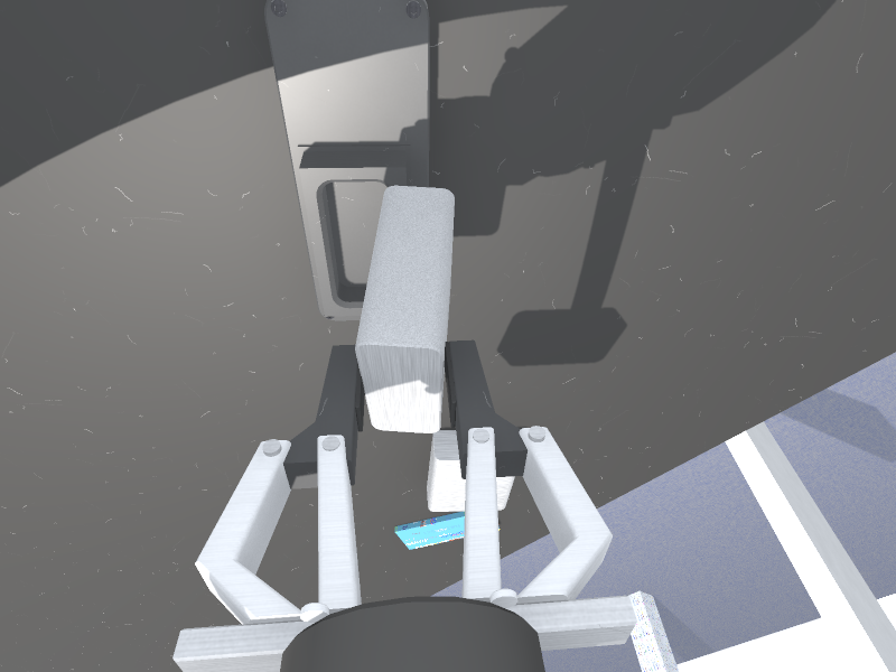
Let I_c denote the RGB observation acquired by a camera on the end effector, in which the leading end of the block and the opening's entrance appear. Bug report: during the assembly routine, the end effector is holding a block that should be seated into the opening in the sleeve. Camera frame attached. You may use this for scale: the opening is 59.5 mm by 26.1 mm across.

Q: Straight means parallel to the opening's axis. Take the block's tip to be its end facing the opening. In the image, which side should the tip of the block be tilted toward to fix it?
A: Left

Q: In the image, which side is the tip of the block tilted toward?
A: Right

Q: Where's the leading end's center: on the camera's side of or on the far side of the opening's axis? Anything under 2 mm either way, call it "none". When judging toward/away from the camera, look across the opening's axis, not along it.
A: Camera's side

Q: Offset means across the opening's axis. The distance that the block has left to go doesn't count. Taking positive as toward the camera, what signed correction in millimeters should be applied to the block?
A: -12.5 mm

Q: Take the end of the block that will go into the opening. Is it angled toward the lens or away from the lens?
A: Toward the lens

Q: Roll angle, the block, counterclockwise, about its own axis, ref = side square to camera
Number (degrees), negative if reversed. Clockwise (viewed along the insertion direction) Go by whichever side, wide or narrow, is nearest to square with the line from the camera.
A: 6

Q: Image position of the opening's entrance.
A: (361, 249)

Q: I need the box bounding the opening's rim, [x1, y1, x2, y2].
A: [319, 183, 395, 305]

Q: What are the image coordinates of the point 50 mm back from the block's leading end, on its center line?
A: (407, 354)

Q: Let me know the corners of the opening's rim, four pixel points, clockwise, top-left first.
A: (319, 184), (389, 183), (395, 303), (337, 305)

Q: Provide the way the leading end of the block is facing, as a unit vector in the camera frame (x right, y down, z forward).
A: [0.06, -0.83, 0.56]

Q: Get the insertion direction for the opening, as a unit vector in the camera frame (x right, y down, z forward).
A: [-0.08, -0.68, 0.72]

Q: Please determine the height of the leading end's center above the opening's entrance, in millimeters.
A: 14.7 mm

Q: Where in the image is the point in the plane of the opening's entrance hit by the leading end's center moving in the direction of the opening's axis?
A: (419, 225)

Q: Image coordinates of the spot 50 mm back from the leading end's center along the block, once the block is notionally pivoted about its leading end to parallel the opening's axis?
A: (427, 333)
